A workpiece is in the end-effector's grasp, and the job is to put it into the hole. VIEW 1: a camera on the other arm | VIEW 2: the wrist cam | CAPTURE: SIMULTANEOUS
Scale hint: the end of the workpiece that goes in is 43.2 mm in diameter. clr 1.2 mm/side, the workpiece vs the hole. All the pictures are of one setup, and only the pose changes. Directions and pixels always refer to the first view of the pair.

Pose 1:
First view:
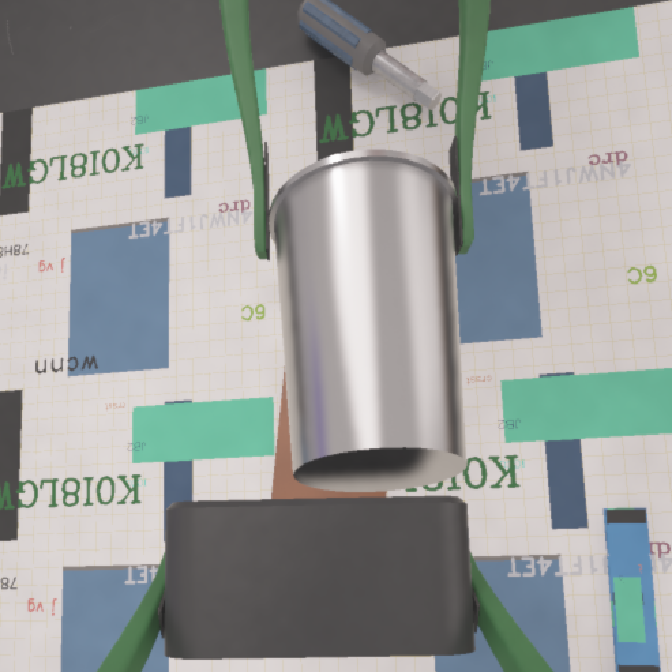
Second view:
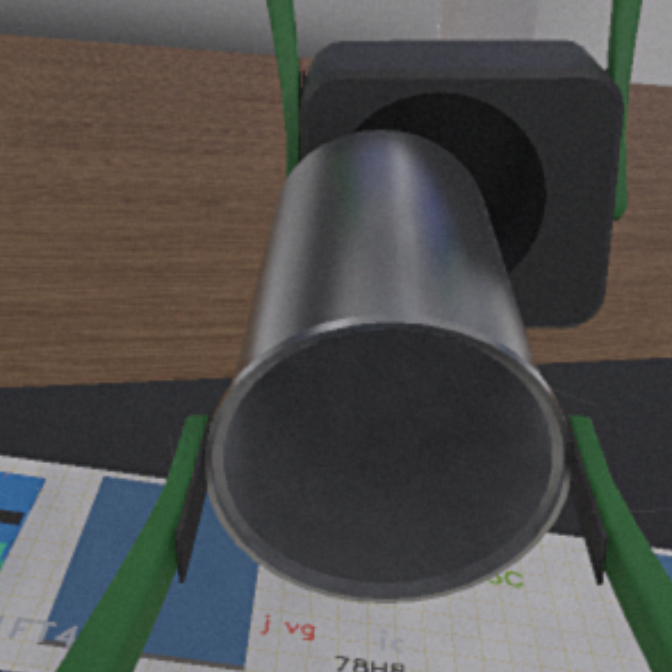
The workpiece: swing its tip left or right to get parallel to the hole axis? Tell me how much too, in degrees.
left, 1°

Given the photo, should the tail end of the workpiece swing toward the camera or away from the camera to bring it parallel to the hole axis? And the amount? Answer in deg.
toward, 8°

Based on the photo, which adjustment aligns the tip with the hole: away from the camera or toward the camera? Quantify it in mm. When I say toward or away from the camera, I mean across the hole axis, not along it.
toward, 4.1 mm

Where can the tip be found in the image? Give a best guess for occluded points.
(378, 472)

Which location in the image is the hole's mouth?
(333, 505)

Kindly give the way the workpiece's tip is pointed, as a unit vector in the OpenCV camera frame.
[0.03, 0.96, -0.28]

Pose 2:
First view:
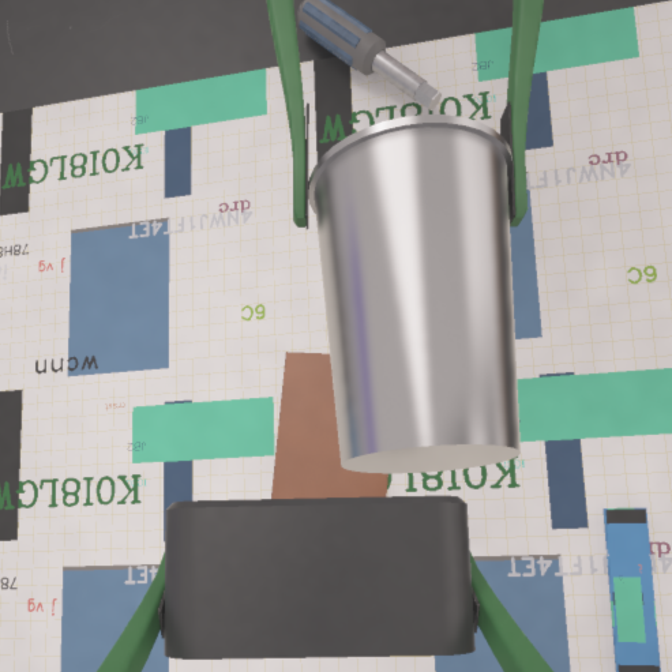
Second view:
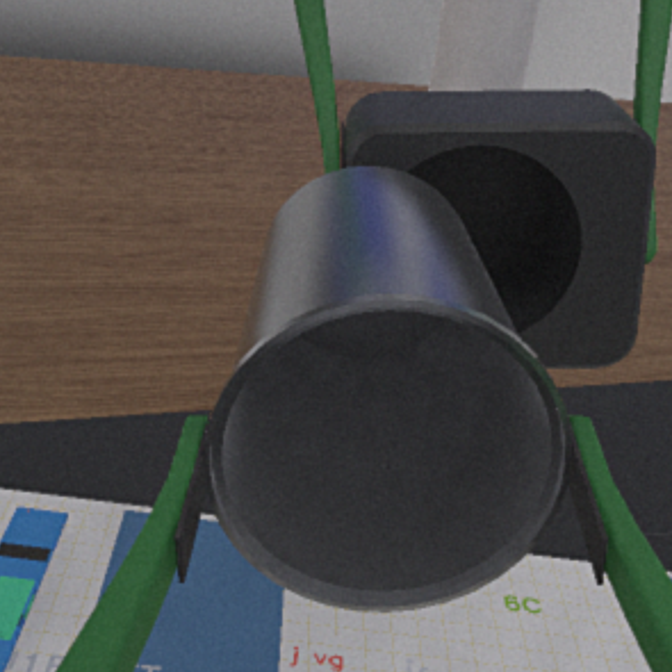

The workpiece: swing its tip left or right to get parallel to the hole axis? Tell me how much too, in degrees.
left, 1°

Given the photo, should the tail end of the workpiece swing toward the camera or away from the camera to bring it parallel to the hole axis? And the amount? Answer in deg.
toward, 1°

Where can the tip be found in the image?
(428, 460)

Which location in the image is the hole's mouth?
(333, 505)

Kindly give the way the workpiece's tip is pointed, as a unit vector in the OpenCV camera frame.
[0.04, 0.99, -0.16]

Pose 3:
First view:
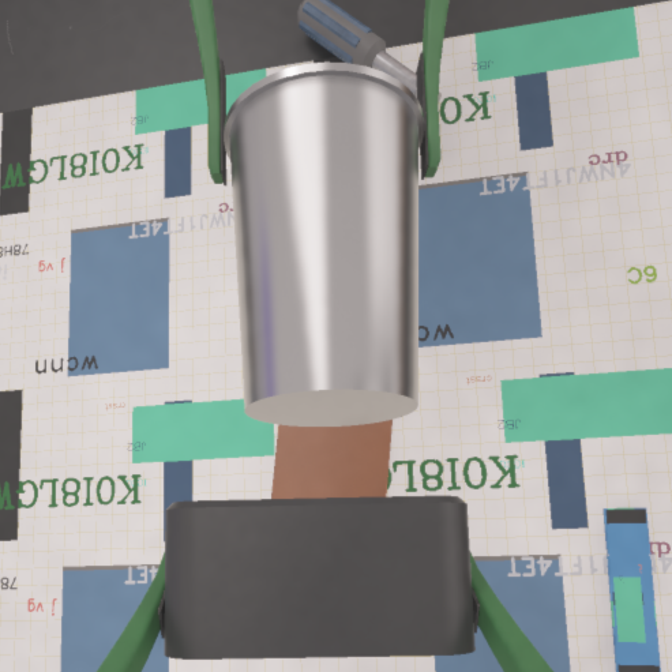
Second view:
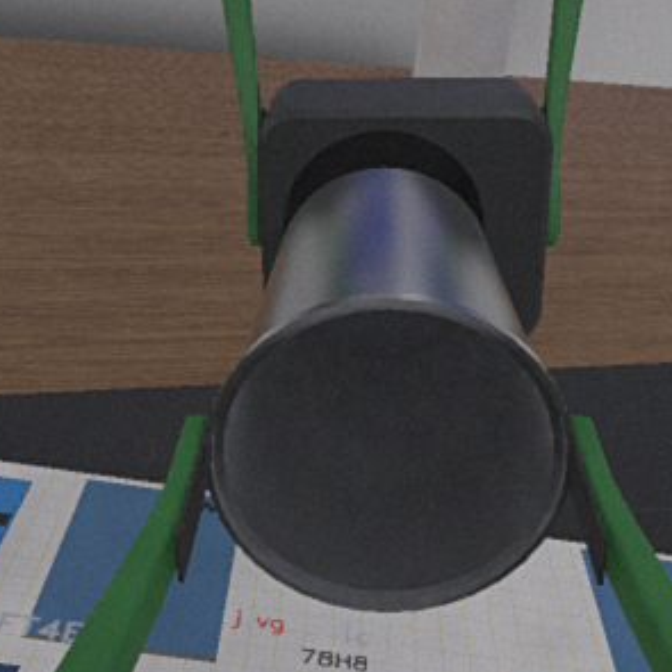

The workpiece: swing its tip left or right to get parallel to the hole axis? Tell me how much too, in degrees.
0°

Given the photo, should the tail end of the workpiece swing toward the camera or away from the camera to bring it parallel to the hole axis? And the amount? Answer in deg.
0°

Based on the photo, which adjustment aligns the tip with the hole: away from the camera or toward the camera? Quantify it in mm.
0.0 mm

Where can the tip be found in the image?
(330, 410)

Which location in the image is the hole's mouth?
(333, 505)

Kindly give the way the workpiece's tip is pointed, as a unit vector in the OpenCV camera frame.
[0.02, 0.99, -0.14]

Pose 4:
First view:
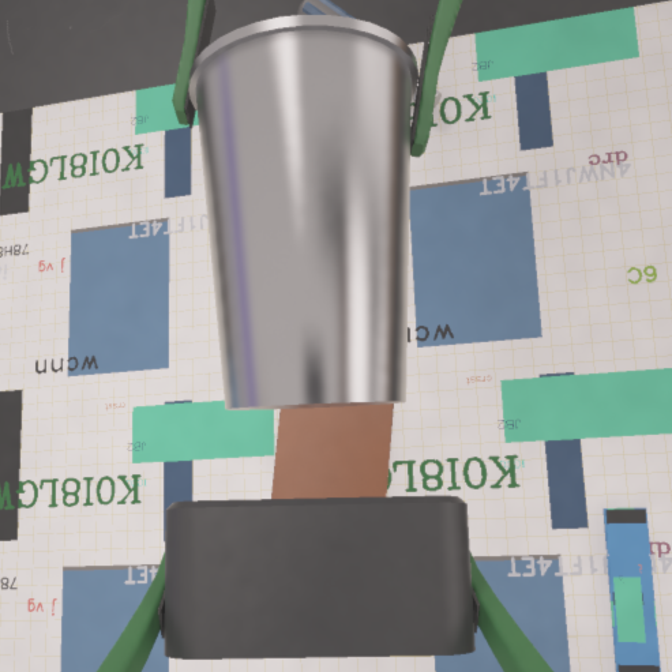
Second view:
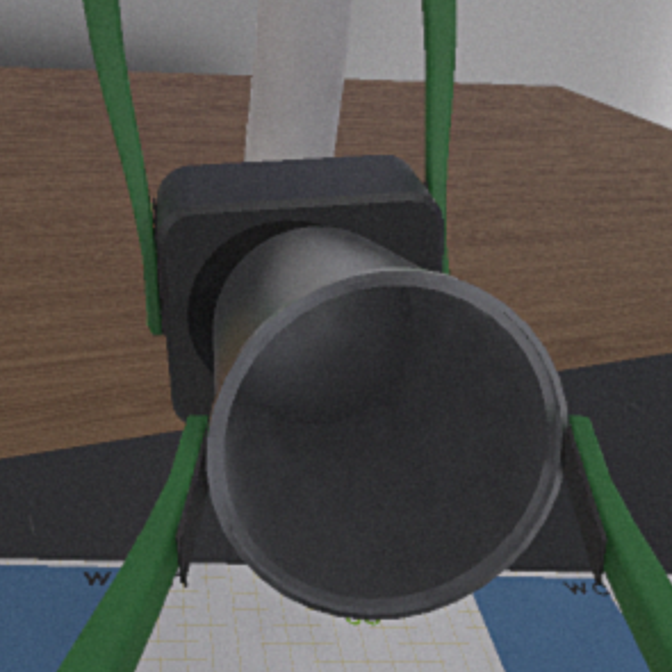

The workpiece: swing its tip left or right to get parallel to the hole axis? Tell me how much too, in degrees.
left, 1°

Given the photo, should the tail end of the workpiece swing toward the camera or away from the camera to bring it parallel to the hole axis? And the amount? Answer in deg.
away, 11°

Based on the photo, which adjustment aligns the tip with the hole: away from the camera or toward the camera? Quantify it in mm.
away, 6.9 mm

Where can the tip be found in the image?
(315, 406)

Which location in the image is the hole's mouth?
(333, 505)

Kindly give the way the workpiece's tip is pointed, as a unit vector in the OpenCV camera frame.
[0.04, 1.00, 0.06]

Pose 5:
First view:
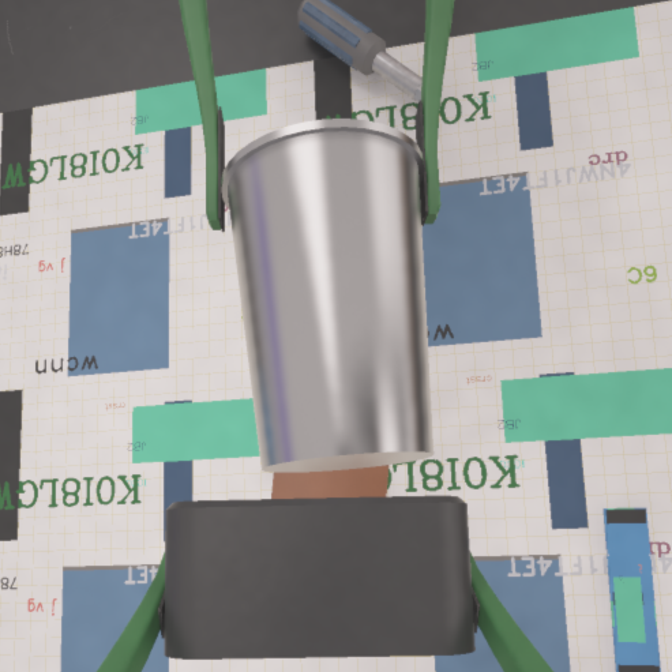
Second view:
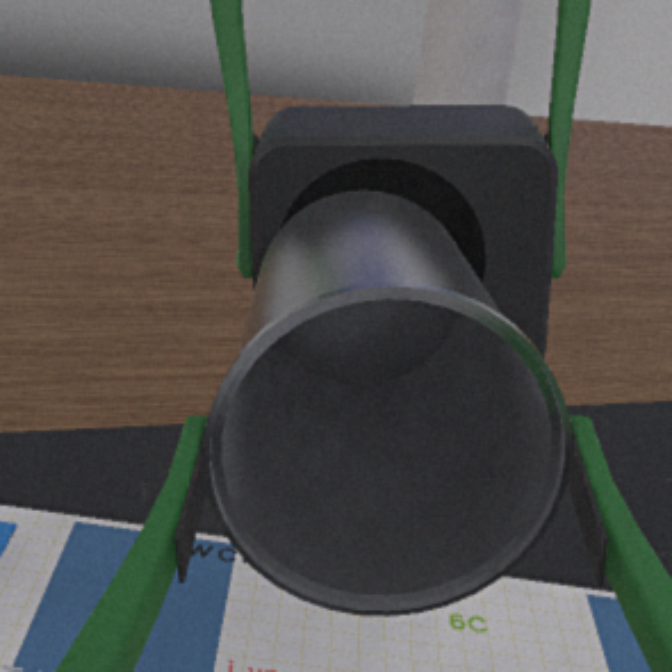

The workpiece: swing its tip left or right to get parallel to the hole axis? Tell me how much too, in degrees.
left, 3°

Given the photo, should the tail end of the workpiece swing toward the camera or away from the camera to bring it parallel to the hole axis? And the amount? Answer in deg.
away, 3°

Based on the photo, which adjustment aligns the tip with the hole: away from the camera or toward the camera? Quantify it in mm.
toward, 3.0 mm

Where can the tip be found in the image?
(346, 463)

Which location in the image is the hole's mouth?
(333, 505)

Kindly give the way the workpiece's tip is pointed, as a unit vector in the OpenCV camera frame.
[0.08, 0.99, -0.10]

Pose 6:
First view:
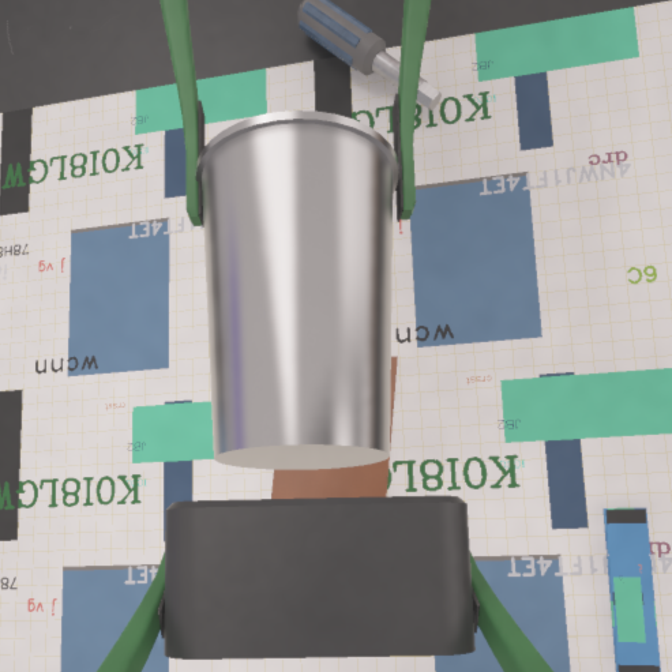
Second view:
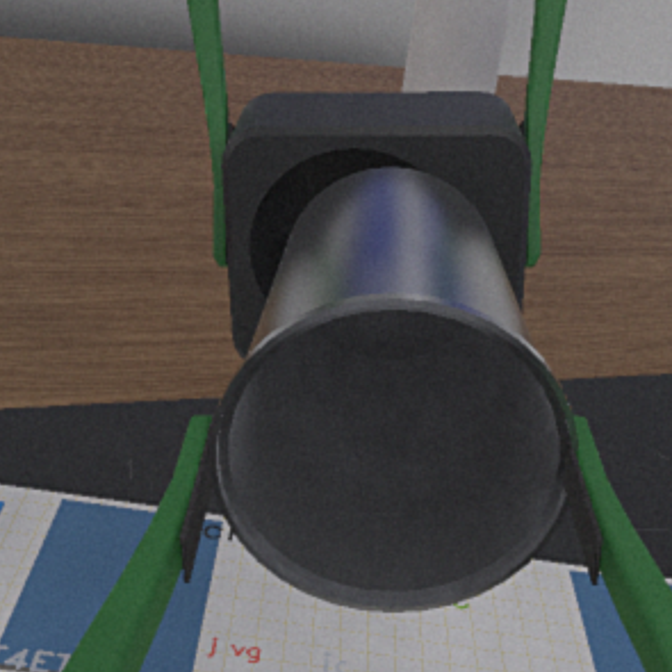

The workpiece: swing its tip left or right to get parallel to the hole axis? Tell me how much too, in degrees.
0°

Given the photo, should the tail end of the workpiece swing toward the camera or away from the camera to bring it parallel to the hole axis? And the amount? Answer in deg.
0°

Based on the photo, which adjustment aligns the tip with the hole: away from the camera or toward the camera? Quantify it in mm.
away, 0.8 mm

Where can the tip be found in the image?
(301, 458)

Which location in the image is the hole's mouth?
(333, 505)

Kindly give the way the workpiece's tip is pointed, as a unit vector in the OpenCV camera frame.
[0.01, 0.99, -0.14]
